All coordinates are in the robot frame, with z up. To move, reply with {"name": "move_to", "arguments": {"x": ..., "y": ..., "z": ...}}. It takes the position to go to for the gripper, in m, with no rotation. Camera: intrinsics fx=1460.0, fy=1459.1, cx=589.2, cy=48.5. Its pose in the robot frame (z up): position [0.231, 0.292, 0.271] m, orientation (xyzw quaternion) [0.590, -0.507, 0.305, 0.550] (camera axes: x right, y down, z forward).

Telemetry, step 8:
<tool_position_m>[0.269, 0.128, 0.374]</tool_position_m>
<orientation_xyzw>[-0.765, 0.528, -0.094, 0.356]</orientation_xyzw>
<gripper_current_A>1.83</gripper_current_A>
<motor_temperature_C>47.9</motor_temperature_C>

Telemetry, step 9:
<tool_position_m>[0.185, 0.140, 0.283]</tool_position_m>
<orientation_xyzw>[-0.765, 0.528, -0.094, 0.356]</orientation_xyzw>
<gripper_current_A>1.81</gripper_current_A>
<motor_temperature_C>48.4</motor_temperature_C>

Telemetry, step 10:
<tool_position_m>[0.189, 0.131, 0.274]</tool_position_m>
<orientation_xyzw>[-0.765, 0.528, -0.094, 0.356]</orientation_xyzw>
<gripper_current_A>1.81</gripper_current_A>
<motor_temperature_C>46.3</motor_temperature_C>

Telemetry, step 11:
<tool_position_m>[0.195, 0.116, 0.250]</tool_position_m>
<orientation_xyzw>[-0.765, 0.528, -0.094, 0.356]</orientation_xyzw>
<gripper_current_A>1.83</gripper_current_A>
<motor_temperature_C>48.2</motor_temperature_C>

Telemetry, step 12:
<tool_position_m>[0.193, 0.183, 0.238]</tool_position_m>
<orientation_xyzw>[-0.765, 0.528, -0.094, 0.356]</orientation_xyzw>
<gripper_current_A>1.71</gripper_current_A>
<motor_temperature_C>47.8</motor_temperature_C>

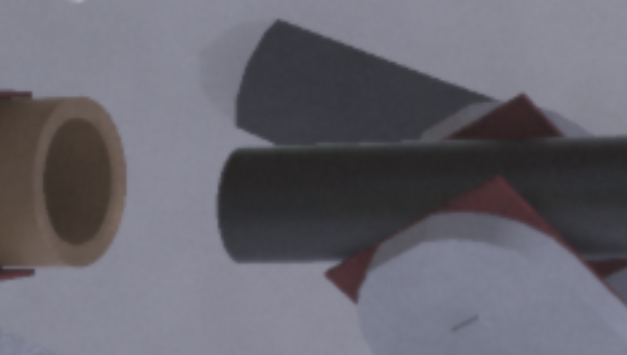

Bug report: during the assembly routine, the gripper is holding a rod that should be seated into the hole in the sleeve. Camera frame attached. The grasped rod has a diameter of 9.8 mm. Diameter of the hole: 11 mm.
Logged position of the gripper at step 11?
[0.195, 0.116, 0.250]

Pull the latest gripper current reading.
1.71 A
